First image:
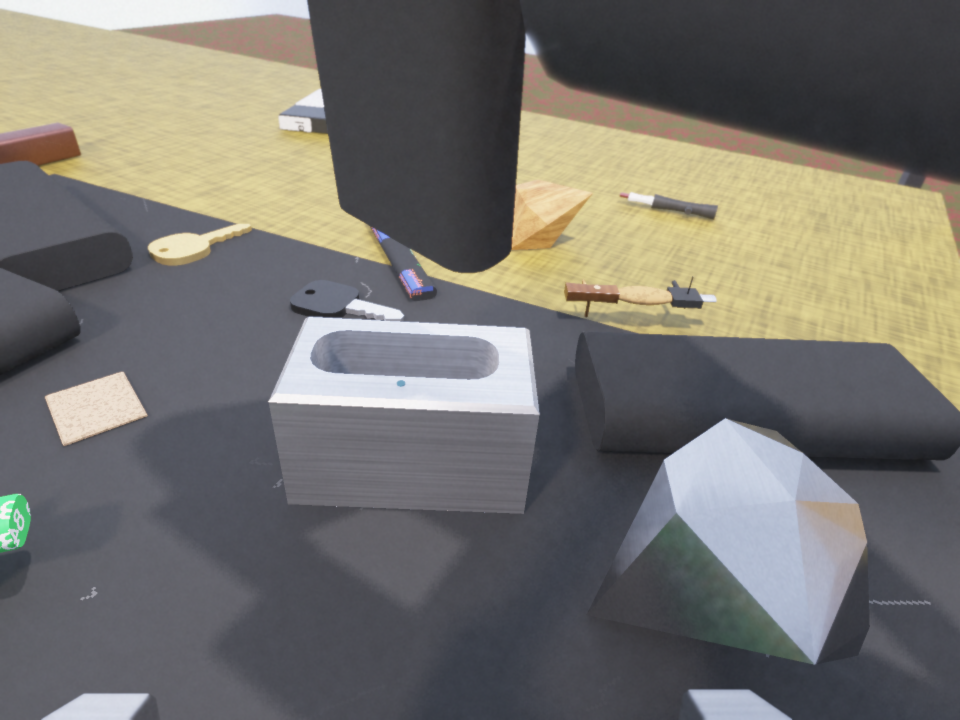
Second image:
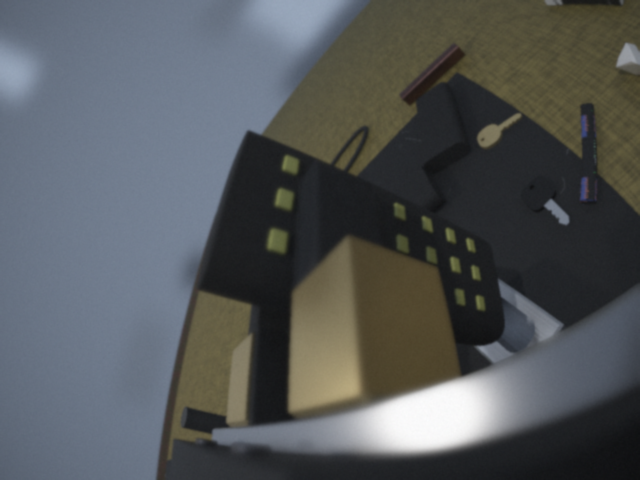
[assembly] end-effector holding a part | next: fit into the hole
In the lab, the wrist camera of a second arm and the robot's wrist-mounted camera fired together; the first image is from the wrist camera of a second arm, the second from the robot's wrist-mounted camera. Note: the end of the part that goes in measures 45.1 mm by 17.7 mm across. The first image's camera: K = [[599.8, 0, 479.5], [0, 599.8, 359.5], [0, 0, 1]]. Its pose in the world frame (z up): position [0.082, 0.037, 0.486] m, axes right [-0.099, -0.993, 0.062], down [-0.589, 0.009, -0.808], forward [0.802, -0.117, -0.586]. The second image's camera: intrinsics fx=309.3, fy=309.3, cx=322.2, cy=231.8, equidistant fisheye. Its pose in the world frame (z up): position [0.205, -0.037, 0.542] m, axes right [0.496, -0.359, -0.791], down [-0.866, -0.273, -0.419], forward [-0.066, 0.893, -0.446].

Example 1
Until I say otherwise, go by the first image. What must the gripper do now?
Tilt the part's rear end 3° right and 8° to the far side, pivoting on its tip. Turn it 41° counterclockwise, as seen from its rear end. Shift the part 0.0037 m left and 0.0061 m to the near side. Then push it straight in.
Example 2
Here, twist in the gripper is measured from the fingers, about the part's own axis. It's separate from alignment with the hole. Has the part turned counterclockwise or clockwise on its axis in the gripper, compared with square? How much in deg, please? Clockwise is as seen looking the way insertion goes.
clockwise, 9°
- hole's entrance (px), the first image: (406, 353)
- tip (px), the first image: (421, 224)
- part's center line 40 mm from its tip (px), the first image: (411, 26)
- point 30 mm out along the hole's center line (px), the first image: (404, 240)
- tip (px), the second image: (481, 290)
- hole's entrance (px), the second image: (496, 316)
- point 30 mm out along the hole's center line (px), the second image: (469, 300)
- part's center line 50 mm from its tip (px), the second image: (390, 259)
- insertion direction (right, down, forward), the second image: [0.79, 0.42, 0.45]
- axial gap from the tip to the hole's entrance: 0.0313 m
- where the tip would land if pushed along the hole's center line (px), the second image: (508, 309)
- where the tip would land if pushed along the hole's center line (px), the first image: (421, 339)
